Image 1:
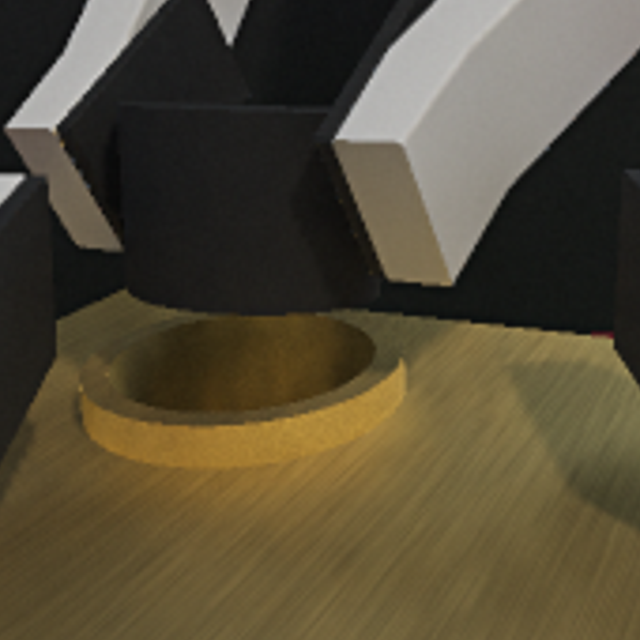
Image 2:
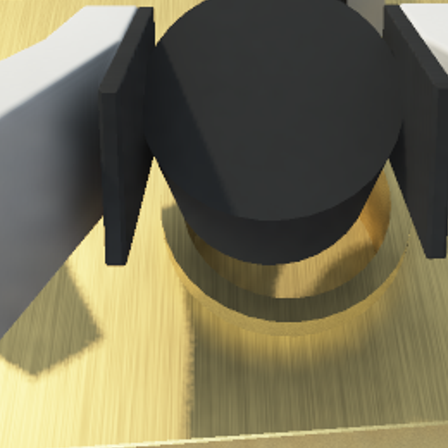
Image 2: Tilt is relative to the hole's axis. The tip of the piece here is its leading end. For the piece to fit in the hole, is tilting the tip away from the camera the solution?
No

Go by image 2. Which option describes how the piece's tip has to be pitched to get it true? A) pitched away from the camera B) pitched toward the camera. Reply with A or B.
B

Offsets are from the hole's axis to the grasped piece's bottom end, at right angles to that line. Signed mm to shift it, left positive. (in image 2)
-2.7 mm

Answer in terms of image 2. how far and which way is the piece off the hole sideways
2.7 mm left
